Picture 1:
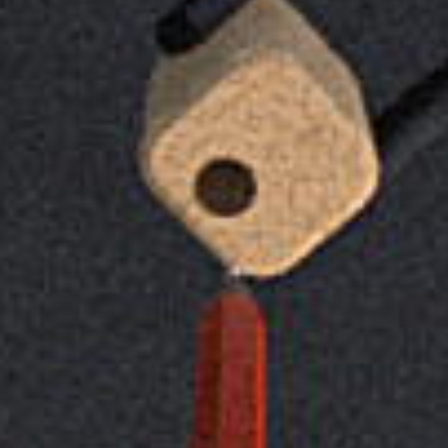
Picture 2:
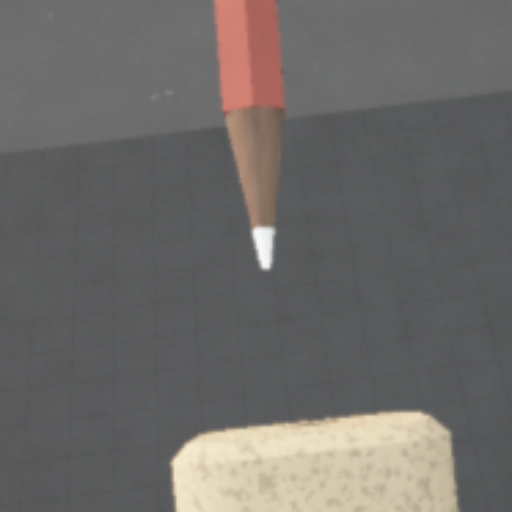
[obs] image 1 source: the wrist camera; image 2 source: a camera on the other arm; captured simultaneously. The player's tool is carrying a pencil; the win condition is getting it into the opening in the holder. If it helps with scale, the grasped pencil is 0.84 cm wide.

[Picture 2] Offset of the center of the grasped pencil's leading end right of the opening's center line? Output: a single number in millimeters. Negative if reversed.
-4.5
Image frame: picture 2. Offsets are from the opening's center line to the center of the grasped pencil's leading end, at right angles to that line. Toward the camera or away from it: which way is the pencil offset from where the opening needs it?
Away
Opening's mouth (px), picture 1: [225, 188]
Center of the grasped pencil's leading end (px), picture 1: [233, 270]
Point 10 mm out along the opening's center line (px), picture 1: [225, 211]
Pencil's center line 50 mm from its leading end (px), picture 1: [227, 432]
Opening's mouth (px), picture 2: [319, 423]
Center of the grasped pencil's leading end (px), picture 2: [266, 268]
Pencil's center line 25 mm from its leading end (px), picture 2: [250, 63]
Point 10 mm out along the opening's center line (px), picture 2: [311, 338]
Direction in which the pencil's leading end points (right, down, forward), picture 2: [0.08, 1.00, -0.04]
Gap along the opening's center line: 19.1 mm
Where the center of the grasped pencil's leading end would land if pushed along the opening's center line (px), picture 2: [282, 426]
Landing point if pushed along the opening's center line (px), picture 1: [232, 221]
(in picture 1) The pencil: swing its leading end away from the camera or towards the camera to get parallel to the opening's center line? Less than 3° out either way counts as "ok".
ok
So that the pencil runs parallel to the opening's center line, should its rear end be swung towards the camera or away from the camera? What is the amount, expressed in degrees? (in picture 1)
Away, 1°
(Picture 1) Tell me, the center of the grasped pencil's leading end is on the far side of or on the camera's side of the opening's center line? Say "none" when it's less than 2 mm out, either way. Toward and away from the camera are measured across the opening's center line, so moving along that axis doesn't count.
Far side
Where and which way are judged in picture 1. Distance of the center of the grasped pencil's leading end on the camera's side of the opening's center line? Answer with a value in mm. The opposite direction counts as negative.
-5.2
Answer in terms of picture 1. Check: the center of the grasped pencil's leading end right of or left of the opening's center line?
Right
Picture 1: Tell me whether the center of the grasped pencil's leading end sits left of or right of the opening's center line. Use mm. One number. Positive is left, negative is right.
-1.1
